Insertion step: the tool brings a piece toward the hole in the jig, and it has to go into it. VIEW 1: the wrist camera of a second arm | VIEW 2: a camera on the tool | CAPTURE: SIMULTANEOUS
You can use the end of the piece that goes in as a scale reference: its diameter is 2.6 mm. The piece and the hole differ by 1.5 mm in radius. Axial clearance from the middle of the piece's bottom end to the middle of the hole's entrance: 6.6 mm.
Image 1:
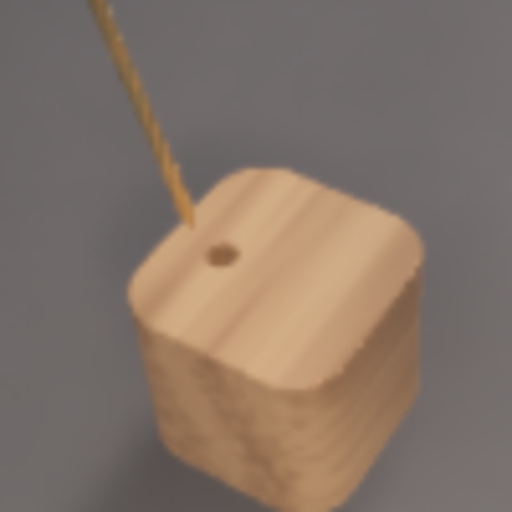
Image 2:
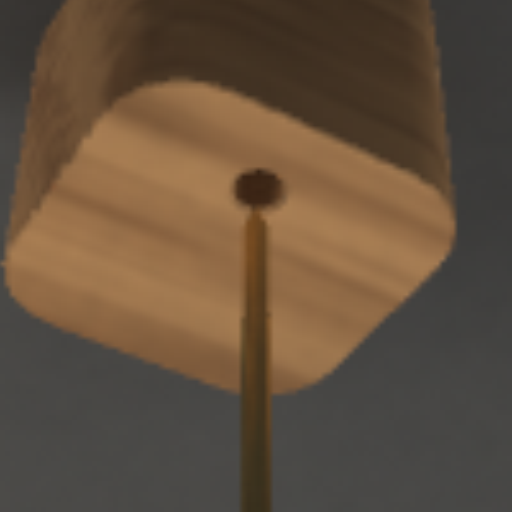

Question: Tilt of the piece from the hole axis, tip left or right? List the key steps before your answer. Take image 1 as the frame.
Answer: Tip at (193,228)
30 mm back along its center line: (137,95)
If it were straight, that would be at (172,94)
The difference has a component of 35.1 px left
At about 6.66 px/mm, that's 35.1 / 6.66 = 5.3 mm
Its tail end leans asin(5.3 / 30) = 10° that way, so its tip points right
So: Right
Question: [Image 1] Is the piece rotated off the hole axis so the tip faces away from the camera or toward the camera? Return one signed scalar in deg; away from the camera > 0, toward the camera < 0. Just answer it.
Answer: -3
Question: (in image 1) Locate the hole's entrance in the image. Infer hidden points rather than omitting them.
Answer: (221,253)
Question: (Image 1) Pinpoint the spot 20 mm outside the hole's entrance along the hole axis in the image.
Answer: (210,170)
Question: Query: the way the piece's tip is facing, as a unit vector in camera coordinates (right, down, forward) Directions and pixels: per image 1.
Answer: [0.19, 0.70, 0.69]
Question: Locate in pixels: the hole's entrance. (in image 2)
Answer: (258,192)
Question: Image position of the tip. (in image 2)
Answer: (256,208)
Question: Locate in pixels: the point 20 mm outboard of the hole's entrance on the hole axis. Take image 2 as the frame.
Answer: (256,335)
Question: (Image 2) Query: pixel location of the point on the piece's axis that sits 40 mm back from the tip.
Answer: (256,486)
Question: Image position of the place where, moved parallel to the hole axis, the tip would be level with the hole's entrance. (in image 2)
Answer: (256,163)
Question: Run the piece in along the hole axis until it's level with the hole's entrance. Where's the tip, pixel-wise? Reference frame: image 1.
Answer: (198,254)
